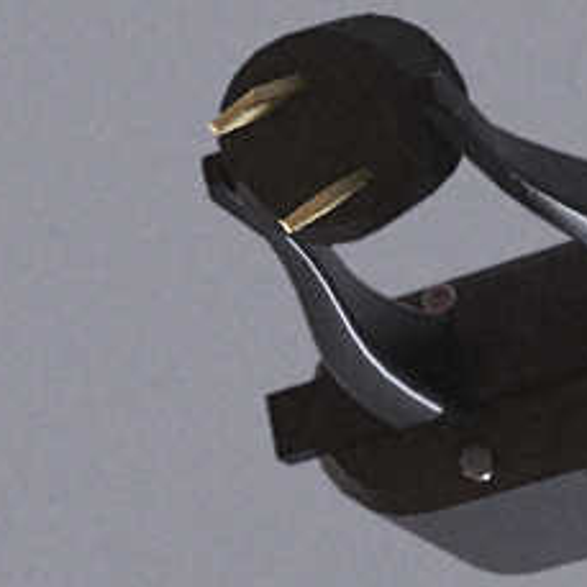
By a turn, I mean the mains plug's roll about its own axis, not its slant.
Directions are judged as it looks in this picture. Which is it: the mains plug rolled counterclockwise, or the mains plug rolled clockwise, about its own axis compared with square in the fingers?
counterclockwise

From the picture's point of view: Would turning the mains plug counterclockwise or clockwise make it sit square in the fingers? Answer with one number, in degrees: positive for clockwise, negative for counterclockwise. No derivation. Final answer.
17

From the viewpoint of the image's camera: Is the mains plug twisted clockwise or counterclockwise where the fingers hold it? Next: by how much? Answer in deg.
counterclockwise, 17°
